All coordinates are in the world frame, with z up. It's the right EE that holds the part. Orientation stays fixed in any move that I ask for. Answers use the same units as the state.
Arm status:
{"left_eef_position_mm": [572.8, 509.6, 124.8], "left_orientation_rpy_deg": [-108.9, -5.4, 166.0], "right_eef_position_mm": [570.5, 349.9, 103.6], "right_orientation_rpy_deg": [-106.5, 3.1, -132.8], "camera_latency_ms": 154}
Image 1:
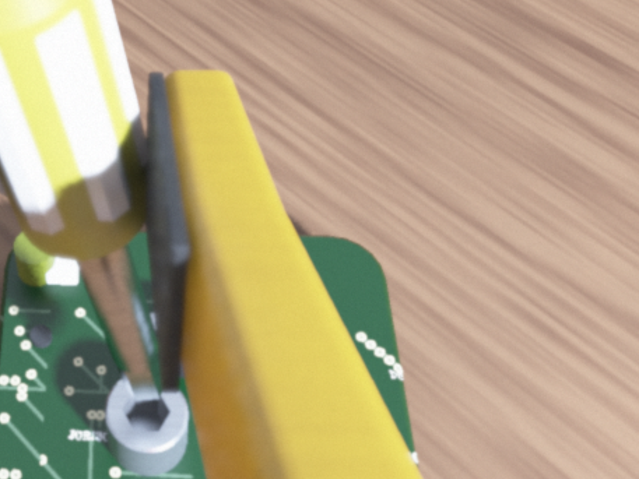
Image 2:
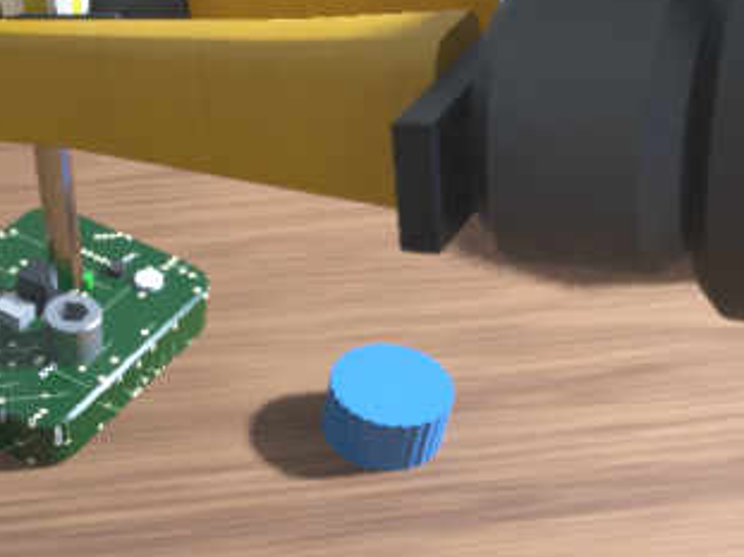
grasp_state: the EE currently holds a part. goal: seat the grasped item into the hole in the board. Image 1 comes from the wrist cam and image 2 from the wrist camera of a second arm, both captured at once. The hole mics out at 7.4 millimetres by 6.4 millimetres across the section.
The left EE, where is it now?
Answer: [572.8, 509.6, 124.8]
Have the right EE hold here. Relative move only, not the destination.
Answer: [0.0, 0.0, 0.0]
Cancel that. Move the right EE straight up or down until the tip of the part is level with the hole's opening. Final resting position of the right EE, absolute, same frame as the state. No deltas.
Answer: [570.5, 349.9, 96.4]
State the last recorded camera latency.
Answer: 154 ms
